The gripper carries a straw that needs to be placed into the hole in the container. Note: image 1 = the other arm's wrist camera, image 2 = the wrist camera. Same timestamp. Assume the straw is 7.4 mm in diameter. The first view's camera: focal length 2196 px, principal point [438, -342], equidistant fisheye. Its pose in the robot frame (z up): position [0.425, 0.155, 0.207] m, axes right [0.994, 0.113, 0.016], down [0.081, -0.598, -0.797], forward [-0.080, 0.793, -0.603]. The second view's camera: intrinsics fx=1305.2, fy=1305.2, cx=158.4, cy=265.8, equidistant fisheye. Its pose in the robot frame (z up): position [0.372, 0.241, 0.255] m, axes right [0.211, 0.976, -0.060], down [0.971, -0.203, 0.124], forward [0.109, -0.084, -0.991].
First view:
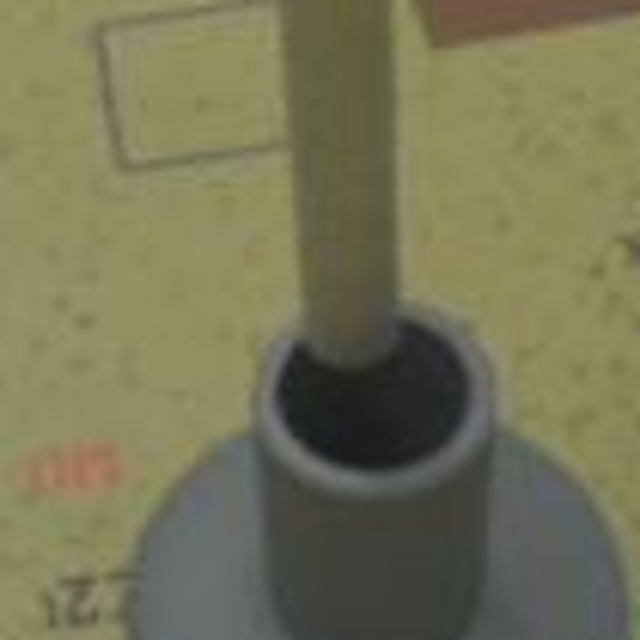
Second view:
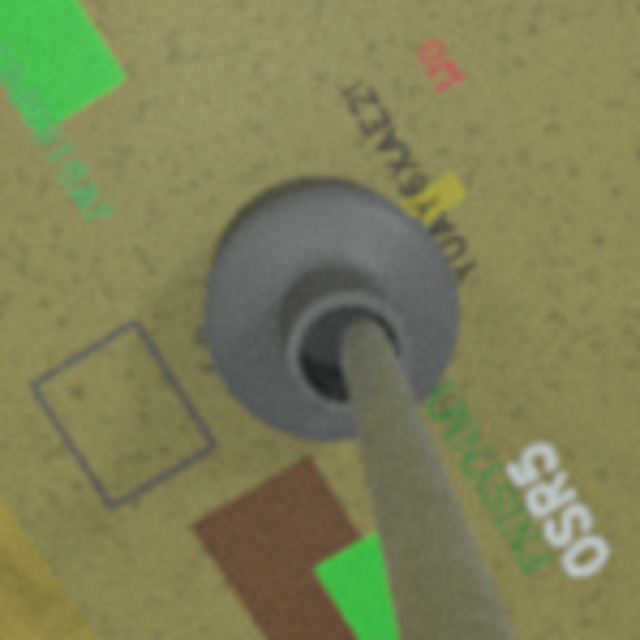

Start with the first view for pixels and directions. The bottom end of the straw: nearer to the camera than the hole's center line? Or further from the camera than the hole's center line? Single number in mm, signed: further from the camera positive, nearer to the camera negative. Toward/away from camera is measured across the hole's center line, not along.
+2

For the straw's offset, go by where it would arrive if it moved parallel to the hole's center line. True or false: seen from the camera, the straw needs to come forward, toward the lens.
True

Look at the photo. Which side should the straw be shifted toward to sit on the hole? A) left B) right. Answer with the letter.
B

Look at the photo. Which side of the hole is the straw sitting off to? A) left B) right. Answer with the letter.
A
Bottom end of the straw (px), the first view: [351, 328]
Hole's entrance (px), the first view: [373, 390]
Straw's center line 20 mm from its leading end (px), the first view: [343, 169]
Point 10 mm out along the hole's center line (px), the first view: [372, 316]
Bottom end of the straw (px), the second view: [363, 345]
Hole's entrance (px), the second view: [349, 354]
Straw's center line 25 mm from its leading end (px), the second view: [375, 381]
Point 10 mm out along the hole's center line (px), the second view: [354, 368]
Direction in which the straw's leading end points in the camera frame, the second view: [0.10, -0.12, 0.99]
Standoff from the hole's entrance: 5 mm
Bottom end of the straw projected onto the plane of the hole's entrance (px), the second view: [360, 339]
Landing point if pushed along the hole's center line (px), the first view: [352, 365]
